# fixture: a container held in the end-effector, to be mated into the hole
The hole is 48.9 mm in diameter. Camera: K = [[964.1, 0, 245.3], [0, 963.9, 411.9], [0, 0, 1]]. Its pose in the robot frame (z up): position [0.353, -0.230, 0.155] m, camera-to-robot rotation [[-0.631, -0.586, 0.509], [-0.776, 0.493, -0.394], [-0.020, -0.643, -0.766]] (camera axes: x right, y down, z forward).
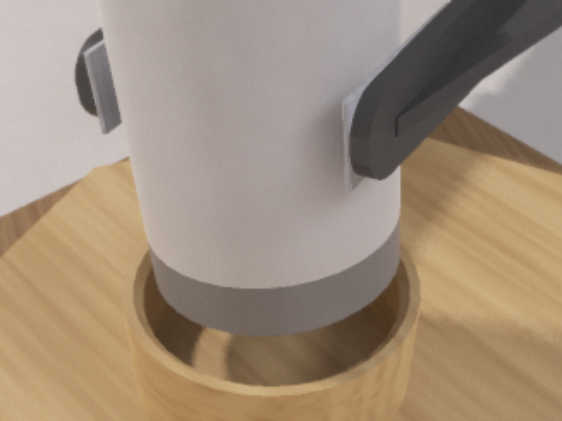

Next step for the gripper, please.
Tilt the container's tail end 5 degrees right and 5 degrees closer to the camera, pivoting on its bottom. Then slide it straight in.
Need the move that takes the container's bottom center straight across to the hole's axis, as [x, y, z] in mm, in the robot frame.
[0.2, 1.3, 0.0]
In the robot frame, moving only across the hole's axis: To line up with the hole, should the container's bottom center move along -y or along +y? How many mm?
+y, 1.3 mm
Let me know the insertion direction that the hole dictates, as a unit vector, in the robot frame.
[0.00, 0.00, -1.00]
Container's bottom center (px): [277, 265]
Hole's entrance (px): [271, 284]
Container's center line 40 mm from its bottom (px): [255, 58]
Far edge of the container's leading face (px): [277, 204]
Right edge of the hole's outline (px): [400, 283]
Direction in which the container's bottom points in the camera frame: [0.11, 0.71, 0.70]
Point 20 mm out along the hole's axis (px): [271, 198]
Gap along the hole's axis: 4.1 mm
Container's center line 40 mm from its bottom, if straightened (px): [278, 68]
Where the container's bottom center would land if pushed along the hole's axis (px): [276, 281]
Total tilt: 7 degrees
